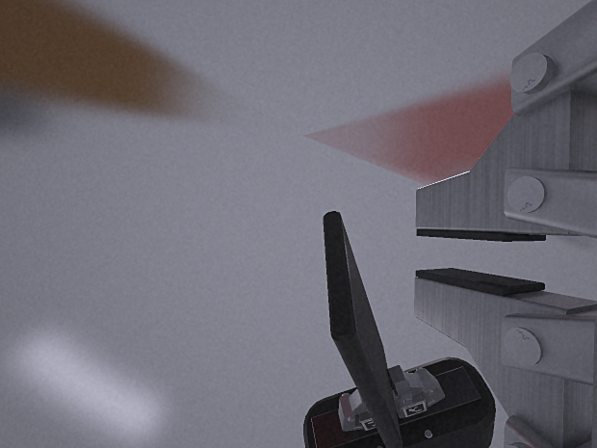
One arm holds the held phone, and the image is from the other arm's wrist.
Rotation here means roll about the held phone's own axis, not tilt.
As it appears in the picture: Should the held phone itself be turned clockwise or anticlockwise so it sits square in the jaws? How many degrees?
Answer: anticlockwise, 10 degrees
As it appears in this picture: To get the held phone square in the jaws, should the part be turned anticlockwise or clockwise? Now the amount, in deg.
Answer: anticlockwise, 10 degrees
